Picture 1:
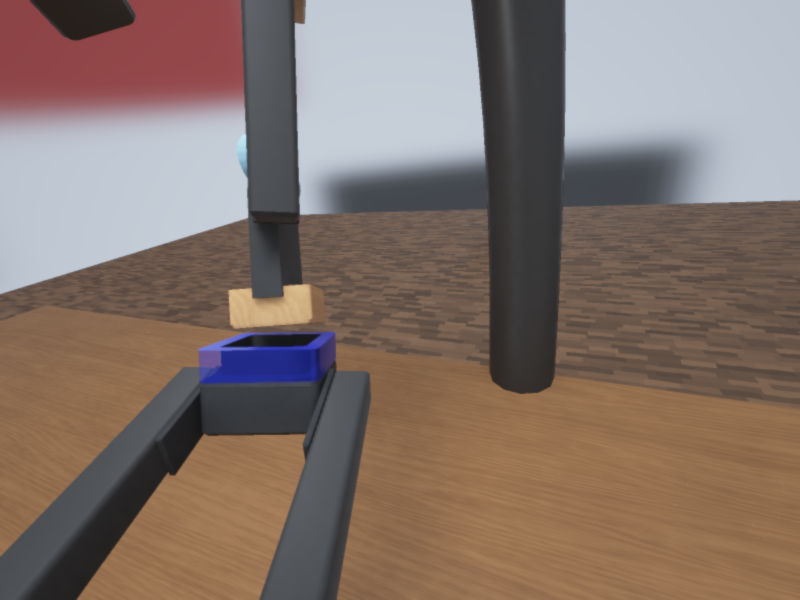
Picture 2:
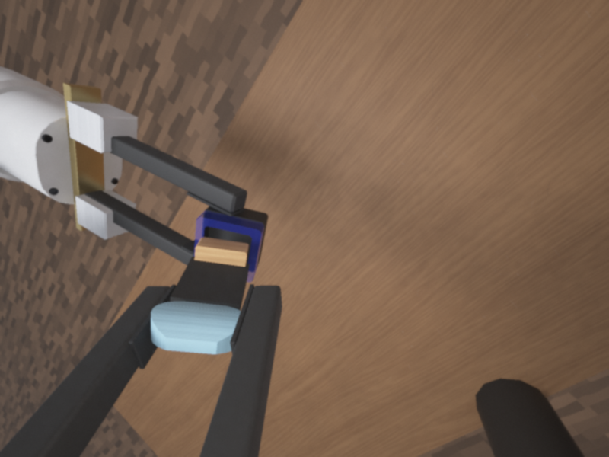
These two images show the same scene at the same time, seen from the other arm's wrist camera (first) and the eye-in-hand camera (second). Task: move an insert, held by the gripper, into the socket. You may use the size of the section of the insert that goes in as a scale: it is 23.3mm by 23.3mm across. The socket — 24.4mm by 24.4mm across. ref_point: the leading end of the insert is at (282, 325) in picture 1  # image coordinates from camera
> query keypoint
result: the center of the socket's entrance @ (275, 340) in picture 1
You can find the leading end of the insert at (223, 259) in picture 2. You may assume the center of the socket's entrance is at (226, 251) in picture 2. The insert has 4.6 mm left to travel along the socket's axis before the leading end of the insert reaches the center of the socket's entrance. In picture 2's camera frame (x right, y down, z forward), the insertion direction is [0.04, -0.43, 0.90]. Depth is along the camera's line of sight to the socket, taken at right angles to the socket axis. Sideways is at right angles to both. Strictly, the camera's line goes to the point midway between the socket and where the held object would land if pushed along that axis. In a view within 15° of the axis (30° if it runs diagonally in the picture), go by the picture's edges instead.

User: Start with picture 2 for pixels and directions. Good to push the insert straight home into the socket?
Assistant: No. Tilt the insert's tail end 5° to the left and 5° away from the viewer, pivoting on its tip. Move the insert 0.9 mm to the left and 2.0 mm toward the viewer. Then slide it straight in.
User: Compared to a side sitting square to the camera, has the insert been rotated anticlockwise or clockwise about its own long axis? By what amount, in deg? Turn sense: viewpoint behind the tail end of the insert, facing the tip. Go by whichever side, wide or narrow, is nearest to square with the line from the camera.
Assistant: Anticlockwise, 12°
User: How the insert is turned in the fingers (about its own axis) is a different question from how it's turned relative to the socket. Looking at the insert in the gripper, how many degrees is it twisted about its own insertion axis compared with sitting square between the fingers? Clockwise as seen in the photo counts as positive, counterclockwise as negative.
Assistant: 14°
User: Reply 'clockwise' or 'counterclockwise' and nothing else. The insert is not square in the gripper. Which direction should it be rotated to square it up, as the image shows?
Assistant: counterclockwise
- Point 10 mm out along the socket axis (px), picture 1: (274, 308)
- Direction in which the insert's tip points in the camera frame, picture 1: [0.07, 1.00, -0.04]
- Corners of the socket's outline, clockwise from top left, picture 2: (204, 225), (252, 236), (245, 275), (201, 265)
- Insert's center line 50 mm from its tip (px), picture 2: (197, 328)
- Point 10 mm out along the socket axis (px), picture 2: (220, 261)
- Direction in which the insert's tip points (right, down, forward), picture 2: [-0.08, -0.40, 0.91]
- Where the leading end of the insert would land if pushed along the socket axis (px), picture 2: (226, 255)
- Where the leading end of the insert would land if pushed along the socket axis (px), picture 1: (283, 339)
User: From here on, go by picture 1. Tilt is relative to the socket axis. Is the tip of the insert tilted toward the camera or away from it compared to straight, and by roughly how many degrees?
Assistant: Toward the camera, 7°
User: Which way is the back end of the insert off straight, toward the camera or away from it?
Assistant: Away from the camera, by 7°.
